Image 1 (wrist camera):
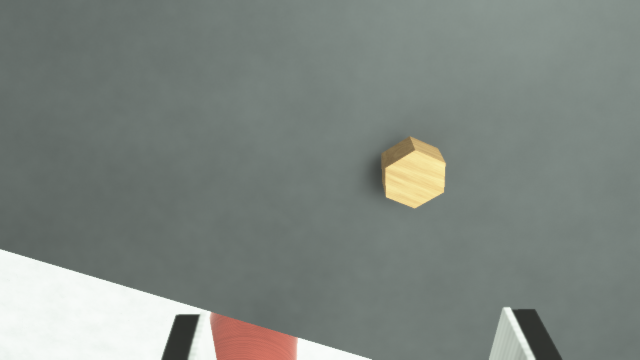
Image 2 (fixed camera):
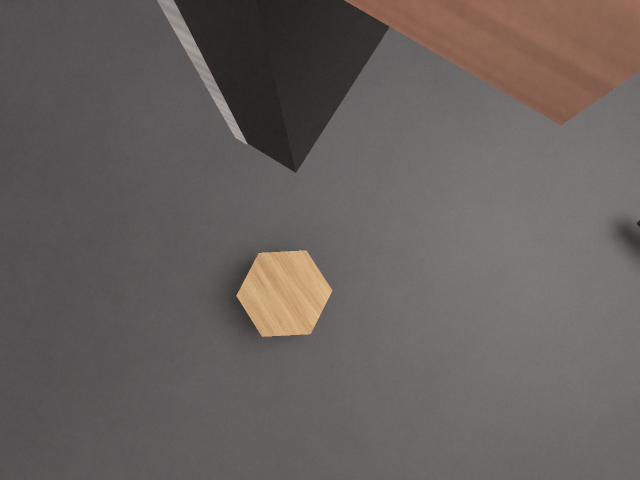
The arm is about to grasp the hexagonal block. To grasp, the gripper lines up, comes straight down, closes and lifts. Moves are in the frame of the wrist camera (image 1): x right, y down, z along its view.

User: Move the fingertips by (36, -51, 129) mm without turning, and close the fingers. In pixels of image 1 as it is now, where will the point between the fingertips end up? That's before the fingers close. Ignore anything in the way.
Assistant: (402, 165)

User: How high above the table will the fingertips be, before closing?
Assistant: 9 mm

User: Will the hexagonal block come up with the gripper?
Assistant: Yes.

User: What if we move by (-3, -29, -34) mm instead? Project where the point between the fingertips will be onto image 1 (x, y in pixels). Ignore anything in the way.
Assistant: (350, 245)

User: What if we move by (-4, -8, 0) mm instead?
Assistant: (338, 306)
